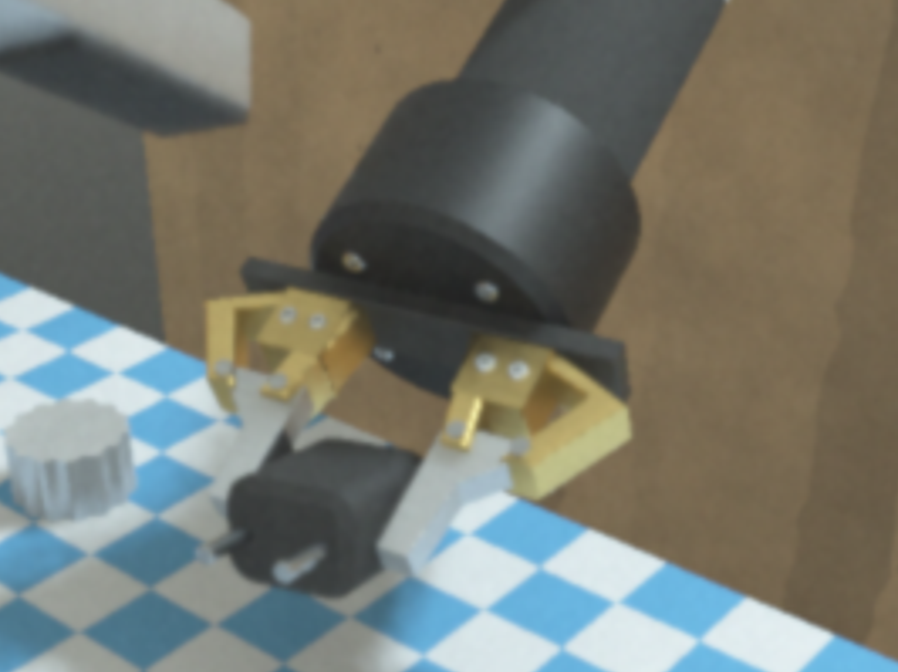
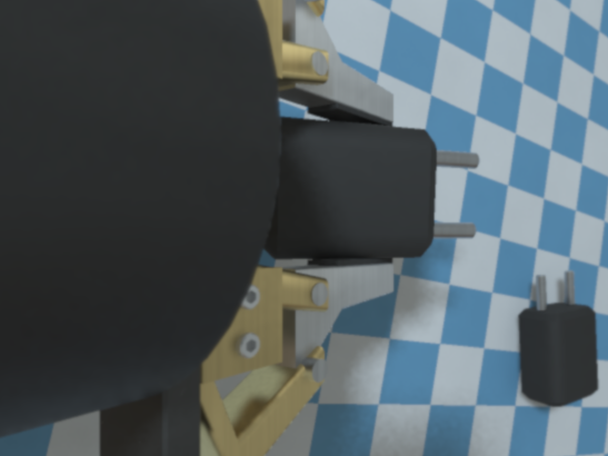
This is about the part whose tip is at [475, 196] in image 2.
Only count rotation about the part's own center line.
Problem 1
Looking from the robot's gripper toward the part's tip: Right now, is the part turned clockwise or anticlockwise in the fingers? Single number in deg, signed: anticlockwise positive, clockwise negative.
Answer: -6
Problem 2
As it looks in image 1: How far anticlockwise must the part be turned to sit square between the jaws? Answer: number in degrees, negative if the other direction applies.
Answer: -6
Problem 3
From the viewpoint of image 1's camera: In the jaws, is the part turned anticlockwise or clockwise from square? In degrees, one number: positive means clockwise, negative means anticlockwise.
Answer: -6
